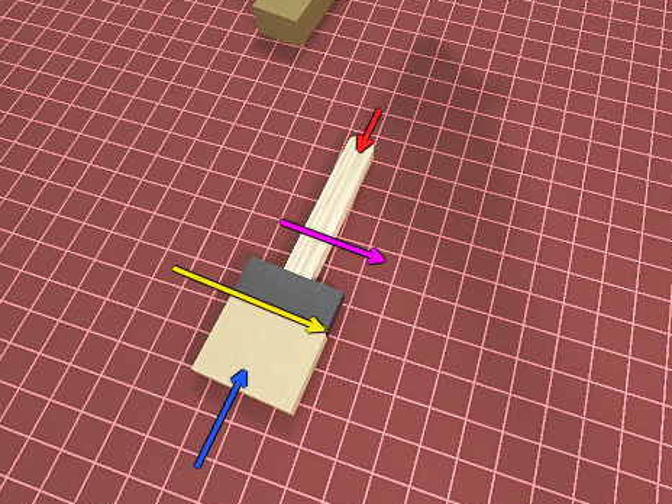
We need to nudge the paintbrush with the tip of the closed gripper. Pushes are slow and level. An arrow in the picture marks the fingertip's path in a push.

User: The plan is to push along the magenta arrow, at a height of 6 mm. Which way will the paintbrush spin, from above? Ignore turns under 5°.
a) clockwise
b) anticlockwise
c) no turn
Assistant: a
